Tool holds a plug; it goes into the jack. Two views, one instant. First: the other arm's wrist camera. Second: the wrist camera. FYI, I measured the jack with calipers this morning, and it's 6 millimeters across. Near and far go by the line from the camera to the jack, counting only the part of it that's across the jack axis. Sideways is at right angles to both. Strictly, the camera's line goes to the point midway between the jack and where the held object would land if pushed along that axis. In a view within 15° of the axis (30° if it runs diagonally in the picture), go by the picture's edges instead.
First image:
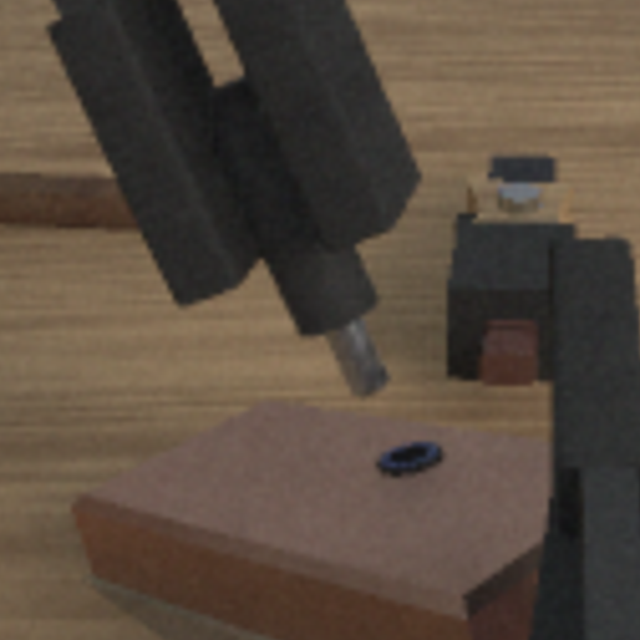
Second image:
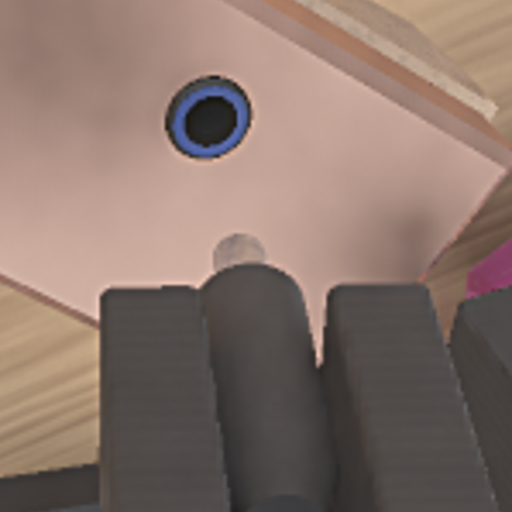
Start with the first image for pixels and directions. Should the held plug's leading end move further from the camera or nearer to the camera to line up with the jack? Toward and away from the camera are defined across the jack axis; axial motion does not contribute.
Further

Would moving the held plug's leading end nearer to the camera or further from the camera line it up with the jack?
Further

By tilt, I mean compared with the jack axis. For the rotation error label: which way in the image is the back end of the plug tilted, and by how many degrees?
Left, 11°

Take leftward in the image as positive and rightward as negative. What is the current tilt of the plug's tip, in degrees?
-11°

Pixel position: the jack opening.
(409, 454)

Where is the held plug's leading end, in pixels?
(373, 390)

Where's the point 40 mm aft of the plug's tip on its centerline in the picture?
(244, 110)

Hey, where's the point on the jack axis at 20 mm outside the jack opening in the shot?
(376, 319)

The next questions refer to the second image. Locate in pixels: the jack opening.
(210, 121)

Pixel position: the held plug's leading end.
(238, 252)

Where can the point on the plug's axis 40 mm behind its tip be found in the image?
(278, 499)

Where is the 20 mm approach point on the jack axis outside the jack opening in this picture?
(263, 206)

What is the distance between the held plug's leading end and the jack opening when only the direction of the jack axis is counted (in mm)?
13.2 mm

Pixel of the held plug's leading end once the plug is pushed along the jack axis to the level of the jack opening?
(205, 195)

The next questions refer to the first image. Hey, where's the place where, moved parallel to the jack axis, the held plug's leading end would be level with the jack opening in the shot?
(395, 481)

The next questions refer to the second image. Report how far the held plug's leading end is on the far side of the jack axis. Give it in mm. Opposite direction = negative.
7.6

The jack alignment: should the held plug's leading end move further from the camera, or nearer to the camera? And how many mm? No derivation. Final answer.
Nearer, 7.6 mm
